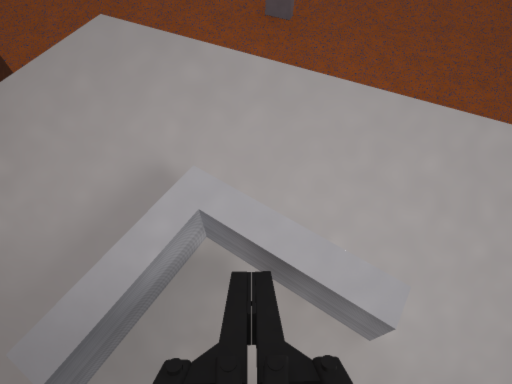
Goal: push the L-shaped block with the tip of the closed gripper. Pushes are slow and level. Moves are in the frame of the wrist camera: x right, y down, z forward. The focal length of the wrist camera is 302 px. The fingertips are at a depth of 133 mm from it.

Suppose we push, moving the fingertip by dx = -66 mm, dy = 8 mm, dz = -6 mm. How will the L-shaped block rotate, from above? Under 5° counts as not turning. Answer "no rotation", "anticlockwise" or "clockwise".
clockwise
